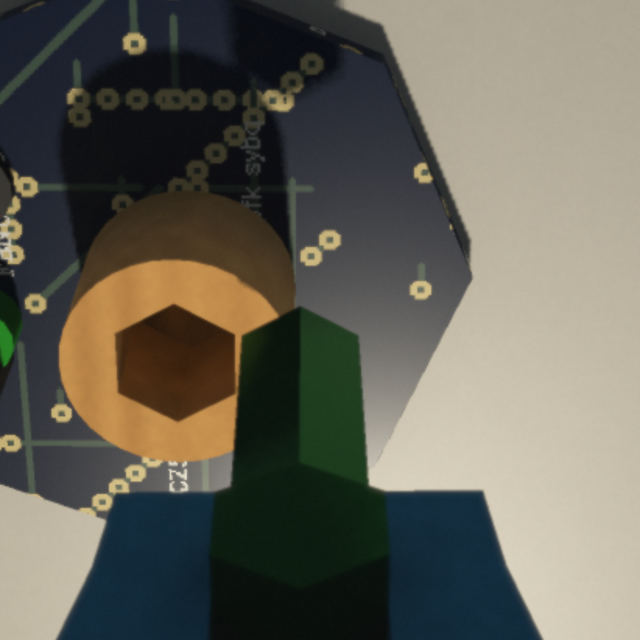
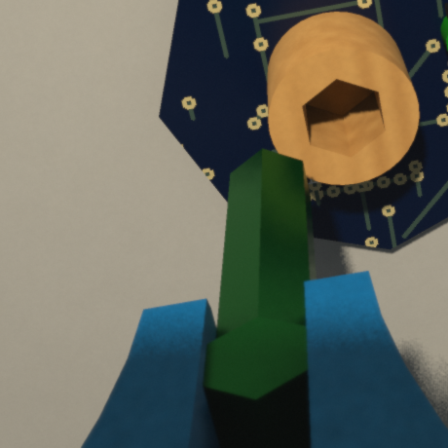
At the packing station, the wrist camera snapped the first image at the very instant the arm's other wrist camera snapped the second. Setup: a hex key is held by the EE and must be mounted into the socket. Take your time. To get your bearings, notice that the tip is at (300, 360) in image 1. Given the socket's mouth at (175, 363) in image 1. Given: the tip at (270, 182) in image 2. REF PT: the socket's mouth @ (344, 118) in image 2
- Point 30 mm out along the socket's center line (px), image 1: (128, 628)
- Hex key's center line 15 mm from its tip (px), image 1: (299, 483)
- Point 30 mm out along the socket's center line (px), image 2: (372, 266)
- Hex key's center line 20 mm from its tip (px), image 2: (270, 287)
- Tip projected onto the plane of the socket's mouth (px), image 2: (270, 160)
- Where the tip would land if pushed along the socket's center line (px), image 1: (301, 323)
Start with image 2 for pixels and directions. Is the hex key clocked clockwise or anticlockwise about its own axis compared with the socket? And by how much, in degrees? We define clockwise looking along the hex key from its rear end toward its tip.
0 degrees
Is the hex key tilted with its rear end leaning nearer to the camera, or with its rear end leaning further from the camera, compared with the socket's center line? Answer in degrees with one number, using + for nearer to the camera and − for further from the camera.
0
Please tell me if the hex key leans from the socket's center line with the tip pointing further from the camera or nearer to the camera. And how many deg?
0 degrees
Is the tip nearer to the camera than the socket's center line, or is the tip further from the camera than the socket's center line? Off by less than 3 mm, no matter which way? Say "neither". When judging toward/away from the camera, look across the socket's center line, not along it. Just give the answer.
Further
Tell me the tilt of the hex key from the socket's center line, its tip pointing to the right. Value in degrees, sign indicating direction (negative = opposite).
1
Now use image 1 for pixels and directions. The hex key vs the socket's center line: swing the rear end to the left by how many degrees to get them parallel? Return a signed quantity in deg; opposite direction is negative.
1
